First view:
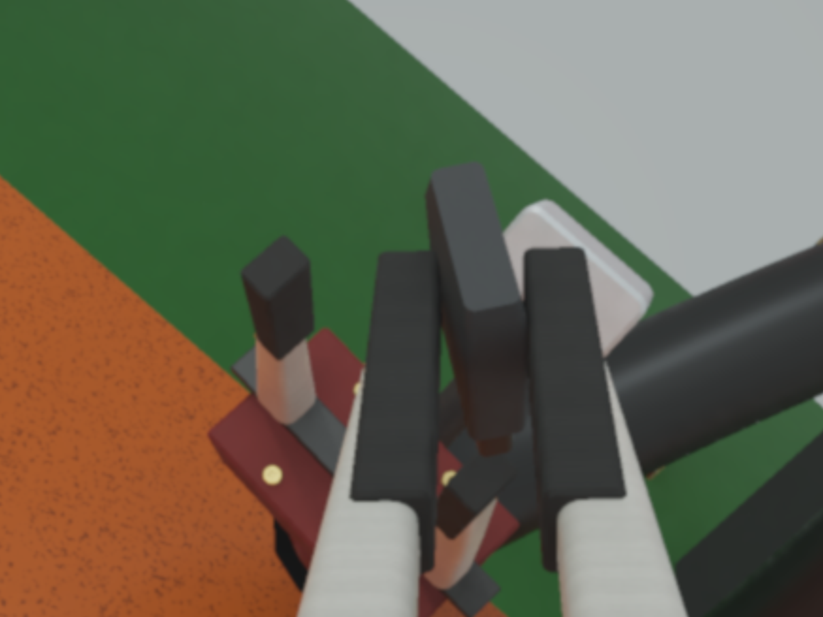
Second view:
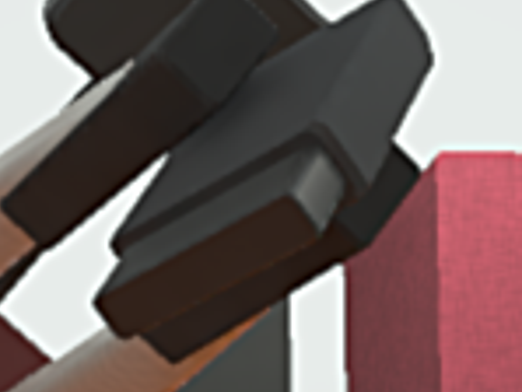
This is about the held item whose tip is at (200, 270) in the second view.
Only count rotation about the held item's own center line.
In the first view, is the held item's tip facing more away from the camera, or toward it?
away
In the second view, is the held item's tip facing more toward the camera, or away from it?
toward
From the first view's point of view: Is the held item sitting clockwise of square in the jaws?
no
